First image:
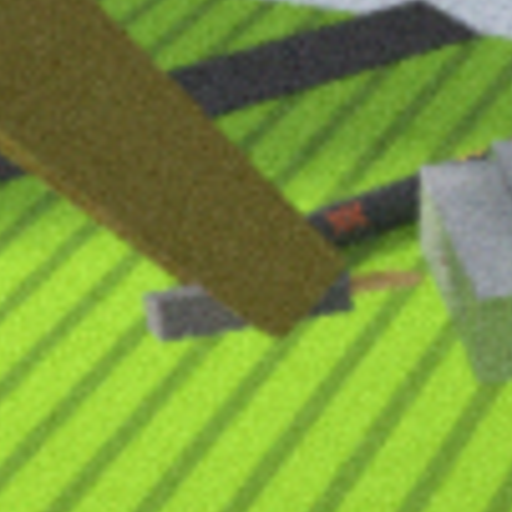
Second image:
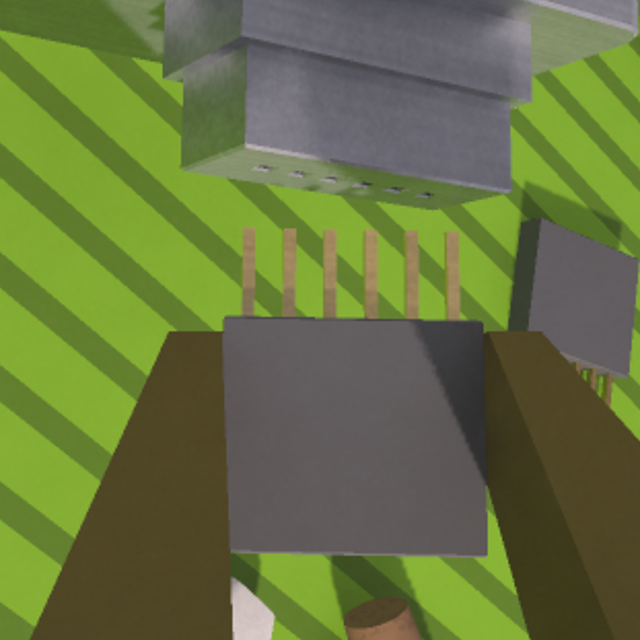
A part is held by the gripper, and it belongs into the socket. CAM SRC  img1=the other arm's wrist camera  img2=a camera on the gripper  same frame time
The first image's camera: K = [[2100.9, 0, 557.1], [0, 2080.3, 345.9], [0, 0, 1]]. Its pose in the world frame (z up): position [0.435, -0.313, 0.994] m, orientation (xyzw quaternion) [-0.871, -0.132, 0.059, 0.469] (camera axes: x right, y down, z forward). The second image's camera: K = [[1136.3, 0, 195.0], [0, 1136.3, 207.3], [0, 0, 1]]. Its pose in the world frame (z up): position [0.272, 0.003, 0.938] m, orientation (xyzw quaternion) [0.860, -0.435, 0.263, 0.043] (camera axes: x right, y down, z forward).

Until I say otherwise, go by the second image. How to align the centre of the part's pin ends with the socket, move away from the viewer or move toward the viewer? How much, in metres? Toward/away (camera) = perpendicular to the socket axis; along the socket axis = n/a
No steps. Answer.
0.0001 m away
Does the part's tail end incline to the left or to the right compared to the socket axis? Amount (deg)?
0°
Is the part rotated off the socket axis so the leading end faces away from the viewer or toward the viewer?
toward
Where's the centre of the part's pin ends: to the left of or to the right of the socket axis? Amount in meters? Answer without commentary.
0.0001 m right
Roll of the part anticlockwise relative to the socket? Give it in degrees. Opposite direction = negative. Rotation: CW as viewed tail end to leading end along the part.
29
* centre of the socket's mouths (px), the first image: [447, 271]
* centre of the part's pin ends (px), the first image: [407, 275]
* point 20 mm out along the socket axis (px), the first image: [317, 287]
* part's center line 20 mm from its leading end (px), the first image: [278, 296]
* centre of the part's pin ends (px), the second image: [350, 230]
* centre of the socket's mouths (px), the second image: [349, 182]
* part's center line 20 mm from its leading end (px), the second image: [350, 391]
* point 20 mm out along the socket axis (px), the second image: [348, 340]
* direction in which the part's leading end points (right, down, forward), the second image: [0.02, -0.99, 0.15]
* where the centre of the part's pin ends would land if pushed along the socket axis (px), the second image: [350, 182]
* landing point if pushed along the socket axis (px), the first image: [447, 271]
